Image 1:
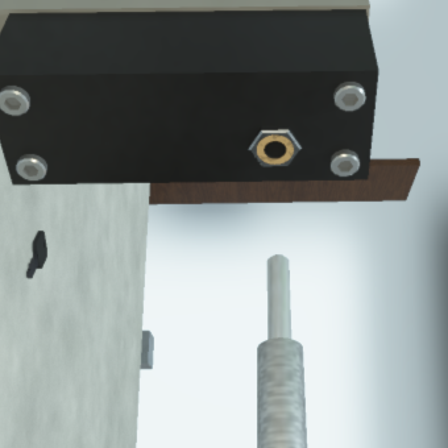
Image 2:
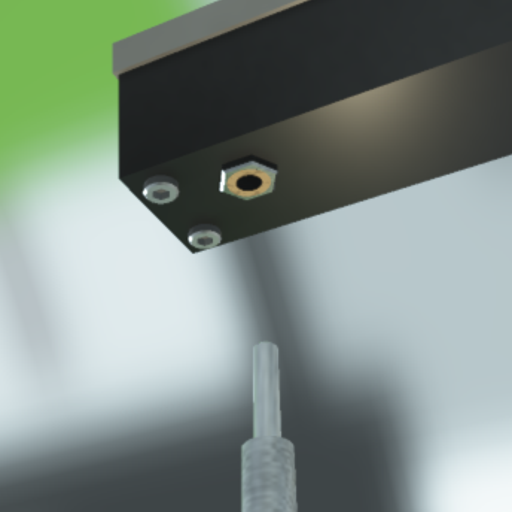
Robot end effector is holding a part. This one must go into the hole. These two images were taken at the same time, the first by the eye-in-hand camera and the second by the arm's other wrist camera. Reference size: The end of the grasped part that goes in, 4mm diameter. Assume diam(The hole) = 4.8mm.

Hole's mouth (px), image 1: (275, 149)
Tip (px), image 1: (277, 258)
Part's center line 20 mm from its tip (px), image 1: (280, 360)
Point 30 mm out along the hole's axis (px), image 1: (278, 253)
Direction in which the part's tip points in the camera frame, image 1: [-0.02, -0.77, 0.63]
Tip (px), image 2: (265, 346)
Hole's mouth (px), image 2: (249, 182)
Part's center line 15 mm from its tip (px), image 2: (267, 430)
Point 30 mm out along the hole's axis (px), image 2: (262, 334)
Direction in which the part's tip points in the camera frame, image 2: [-0.02, -0.77, 0.63]
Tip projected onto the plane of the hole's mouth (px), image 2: (250, 184)
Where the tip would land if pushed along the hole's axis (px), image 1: (274, 148)
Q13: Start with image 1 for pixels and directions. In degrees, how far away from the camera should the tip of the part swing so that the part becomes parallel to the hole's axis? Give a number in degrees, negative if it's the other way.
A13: 9
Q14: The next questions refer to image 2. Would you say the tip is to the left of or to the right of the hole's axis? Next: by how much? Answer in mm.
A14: 0 mm
